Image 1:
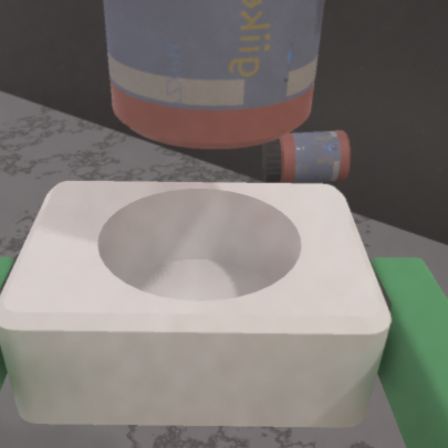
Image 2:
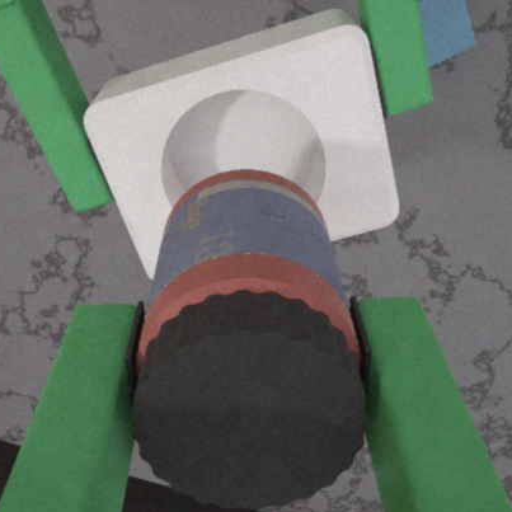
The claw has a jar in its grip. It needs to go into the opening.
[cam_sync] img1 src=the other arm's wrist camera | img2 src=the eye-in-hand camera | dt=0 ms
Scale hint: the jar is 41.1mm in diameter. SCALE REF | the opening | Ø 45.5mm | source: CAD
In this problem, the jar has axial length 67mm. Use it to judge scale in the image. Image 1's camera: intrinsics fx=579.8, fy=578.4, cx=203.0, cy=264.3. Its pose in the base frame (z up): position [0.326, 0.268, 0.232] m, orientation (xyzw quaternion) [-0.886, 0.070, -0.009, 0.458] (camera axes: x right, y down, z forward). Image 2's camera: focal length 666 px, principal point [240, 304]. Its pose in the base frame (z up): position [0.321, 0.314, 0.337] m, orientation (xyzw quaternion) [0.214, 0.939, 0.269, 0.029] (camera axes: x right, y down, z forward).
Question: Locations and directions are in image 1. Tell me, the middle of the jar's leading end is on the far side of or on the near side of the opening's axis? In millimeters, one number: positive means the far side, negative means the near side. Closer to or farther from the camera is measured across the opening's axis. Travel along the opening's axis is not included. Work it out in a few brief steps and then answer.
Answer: Image 1: leading end at [211, 112], opening at [199, 236]
Image 2: leading end at [245, 244], opening at [243, 173]
Let g be the gap along the axis, d the offset away from image 1's camera, and s the offset to the right in image 1
s ≈ 2.2 mm
In image 1 it looks 26.4 mm out along the axis: 0.84 g + 0.55 d - 0.01 s = 26.4
In image 2 it looks 17.5 mm out along the axis: 0.35 g + 0.9 d + 0.25 s = 17.5
Solving: g = 25.7 mm, d = 8.9 mm
Answer: +8.9

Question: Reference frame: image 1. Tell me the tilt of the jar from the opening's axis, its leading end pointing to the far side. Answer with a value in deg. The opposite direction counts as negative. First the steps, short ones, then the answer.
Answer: Leading end at [211, 112]
10 mm back along its center line: [212, 64]
If it were straight, that would be at [212, 64]
The difference has a component of 0.0 px to the near side
At about 1.51 px/mm, that's 0.0 / 1.51 = 0.0 mm
Its rear end leans asin(0.0 / 10) = 0° that way
Answer: 0
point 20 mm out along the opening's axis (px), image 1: [200, 155]
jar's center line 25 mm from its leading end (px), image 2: [246, 296]
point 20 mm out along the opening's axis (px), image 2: [244, 202]
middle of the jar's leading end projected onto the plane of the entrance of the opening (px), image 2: [244, 203]
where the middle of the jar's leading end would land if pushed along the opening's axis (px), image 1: [209, 217]
